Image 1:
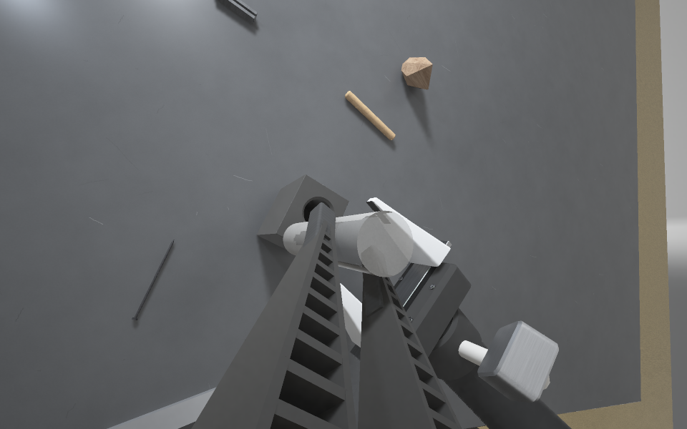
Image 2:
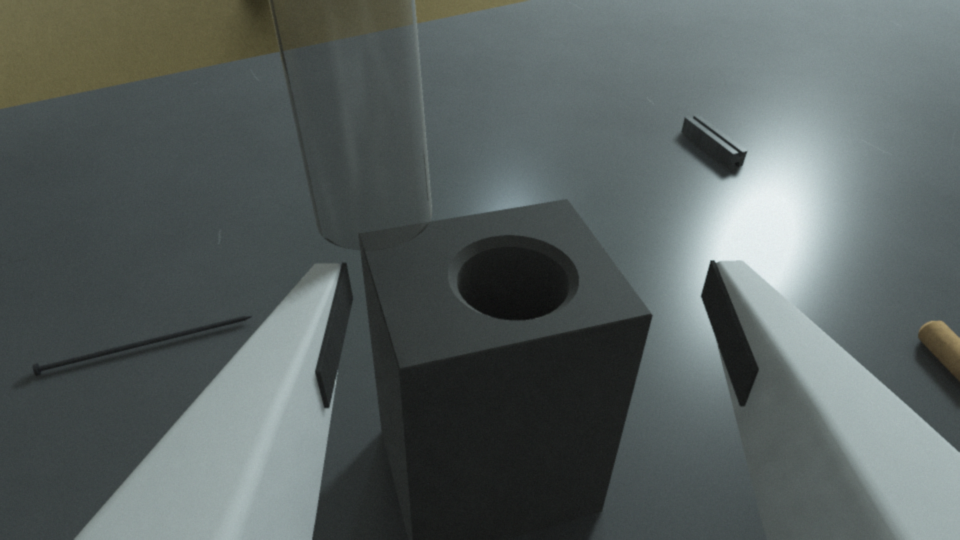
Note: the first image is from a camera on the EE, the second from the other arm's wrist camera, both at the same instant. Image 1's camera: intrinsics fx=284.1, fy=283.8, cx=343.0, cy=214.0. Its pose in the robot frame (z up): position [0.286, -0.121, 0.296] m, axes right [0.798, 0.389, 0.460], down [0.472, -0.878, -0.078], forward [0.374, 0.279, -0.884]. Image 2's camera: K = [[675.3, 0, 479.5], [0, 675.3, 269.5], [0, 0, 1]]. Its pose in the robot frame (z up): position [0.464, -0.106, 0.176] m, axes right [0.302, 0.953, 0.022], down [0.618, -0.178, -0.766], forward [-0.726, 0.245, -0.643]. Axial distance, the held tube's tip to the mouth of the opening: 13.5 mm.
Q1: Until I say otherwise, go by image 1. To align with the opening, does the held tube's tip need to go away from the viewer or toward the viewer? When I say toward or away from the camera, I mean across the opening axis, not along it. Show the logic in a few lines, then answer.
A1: Image 1: tip at x=298, y=239, opening at x=319, y=214
Image 2: tip at x=375, y=219, opening at x=513, y=274
Let g be the gap along the axis, d the offset away from image 1's camera, and s the offset downward in image 1
s ≈ 17.8 mm
In image 1 it looks -18.4 mm out along the axis: 0.39 g + 0.92 d - 0.09 s = -18.4
In image 2 it looks 9.5 mm out along the axis: 0.76 g - 0.36 d - 0.54 s = 9.5
Solving: g = 13.7 mm, d = -24.1 mm
=> away
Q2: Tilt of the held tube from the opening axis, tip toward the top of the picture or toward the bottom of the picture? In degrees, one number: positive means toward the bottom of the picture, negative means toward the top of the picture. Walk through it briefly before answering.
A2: Tip at x=298, y=239
50 mm back along its center line: x=321, y=240
If it were straight, that would be at x=326, y=239
The difference has a component of 0.6 px toward the bottom of the picture
At about 1.7 px/mm, that's 0.6 / 1.7 = 0.4 mm
Its rear end leans asin(0.4 / 50) = 0° that way
=> 0
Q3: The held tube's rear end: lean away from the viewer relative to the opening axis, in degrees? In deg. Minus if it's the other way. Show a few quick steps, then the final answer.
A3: Tip at x=298, y=239
50 mm back along its center line: x=321, y=240
If it were straight, that would be at x=326, y=239
The difference has a component of 4.3 px toward the viewer
At about 1.56 px/mm, that's 4.3 / 1.56 = 2.8 mm
Its rear end leans asin(2.8 / 50) = 3° that way, so its tip points away from the viewer
=> -3
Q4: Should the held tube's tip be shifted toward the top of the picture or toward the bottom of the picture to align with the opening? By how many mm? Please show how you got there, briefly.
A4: Tip at x=298, y=239, opening at x=319, y=214
Gap along the axis ≈ 13.5 mm
Pushed straight in, it lands at x=293, y=239
Its miss has a component of 22.0 px toward the bottom of the picture
Scale that way ≈ 1.23 px/mm
Offset = 22.0 / 1.23 = 17.9 mm
=> up, 17.9 mm
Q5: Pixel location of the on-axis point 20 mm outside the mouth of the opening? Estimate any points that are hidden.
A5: x=328, y=212
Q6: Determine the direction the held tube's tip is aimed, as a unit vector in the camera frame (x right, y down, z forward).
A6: [-0.41, 0.07, 0.91]
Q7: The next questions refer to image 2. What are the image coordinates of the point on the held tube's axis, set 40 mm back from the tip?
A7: x=347, y=30
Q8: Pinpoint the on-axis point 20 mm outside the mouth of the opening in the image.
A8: x=518, y=200
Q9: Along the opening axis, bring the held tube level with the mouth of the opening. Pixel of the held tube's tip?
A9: x=380, y=268
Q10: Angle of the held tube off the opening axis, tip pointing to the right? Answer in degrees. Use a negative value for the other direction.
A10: 3
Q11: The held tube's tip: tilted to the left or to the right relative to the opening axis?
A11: right
